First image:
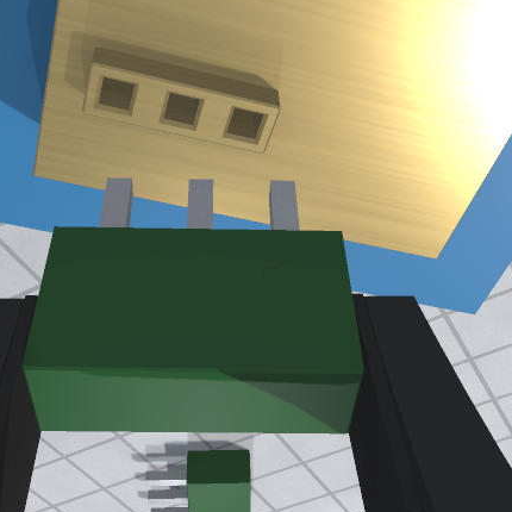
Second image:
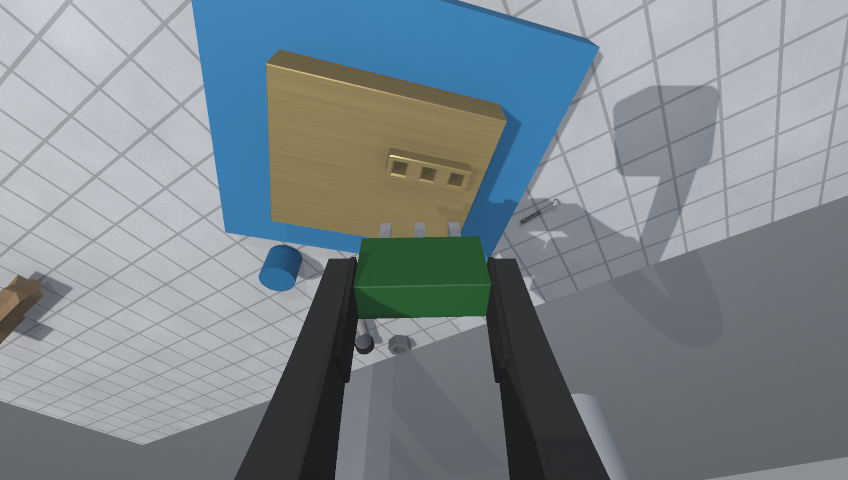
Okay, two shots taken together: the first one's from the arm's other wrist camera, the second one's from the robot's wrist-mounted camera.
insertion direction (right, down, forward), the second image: [-0.02, -0.67, 0.75]
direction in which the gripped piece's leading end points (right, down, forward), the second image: [-0.03, -0.60, 0.80]

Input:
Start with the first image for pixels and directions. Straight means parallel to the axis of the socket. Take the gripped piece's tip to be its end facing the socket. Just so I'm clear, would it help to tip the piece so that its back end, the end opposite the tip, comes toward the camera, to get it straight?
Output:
Yes

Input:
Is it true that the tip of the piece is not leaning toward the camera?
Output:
No

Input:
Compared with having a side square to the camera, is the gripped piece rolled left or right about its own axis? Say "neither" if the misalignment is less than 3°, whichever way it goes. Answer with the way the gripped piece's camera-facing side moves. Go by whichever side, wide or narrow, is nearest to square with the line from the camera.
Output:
neither
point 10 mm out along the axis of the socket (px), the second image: [429, 188]
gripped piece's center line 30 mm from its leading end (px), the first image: [195, 354]
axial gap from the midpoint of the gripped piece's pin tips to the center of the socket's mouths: 28.2 mm
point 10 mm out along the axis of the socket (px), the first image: [179, 141]
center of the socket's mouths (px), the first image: [181, 111]

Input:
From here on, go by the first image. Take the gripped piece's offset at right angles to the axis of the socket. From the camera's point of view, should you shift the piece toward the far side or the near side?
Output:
The far side

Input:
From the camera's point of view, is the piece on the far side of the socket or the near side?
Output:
The near side
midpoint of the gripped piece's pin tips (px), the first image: [201, 188]
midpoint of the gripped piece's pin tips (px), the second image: [419, 226]
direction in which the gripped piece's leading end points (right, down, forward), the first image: [-0.01, -0.68, 0.73]

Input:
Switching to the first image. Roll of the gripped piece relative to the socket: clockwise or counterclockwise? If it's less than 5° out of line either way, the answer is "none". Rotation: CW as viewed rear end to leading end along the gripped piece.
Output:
counterclockwise

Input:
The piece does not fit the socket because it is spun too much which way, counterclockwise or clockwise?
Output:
counterclockwise
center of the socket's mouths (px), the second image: [428, 175]
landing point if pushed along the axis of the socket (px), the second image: [418, 183]
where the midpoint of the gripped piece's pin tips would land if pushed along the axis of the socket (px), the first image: [203, 93]
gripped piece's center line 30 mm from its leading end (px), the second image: [422, 285]
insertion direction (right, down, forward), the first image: [-0.02, -0.62, 0.78]
